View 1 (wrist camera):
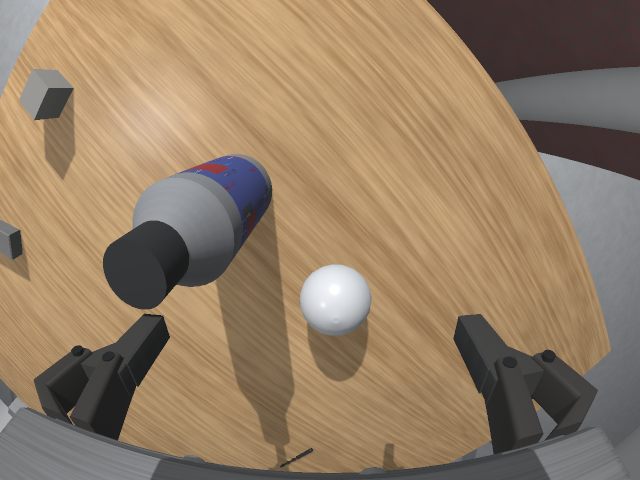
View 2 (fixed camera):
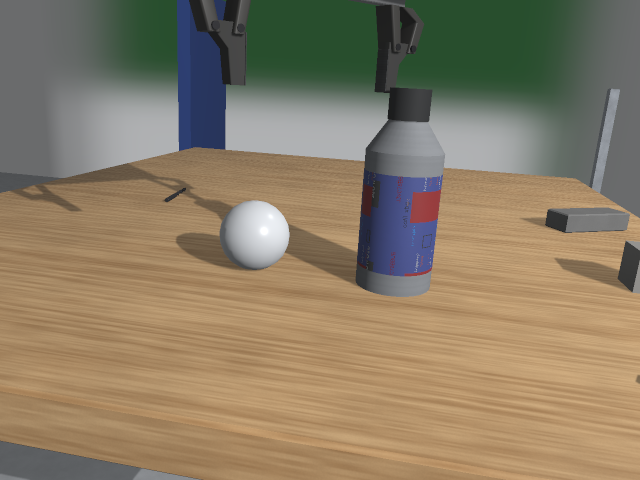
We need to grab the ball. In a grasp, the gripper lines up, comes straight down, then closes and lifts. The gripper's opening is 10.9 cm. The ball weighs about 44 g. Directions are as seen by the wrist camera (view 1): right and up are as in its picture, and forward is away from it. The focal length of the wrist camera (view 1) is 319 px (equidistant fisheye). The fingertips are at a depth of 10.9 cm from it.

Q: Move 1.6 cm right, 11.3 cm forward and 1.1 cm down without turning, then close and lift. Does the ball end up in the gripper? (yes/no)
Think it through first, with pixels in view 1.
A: Open fingertips: (259, 301) and (411, 299)
Their height above the table: 3.2 cm
Way in: clear.
The fingers overlap it by 2.0 cm from their tips.
Width at the pads: 4.9 cm
Once gripped, the pads press on it about 10° from head-on.
Weight: about 44 g
Center of mass: (335, 300), 0.2 cm horizontally from the middle of where it's gripped
The pads can hold that.
Answer: yes
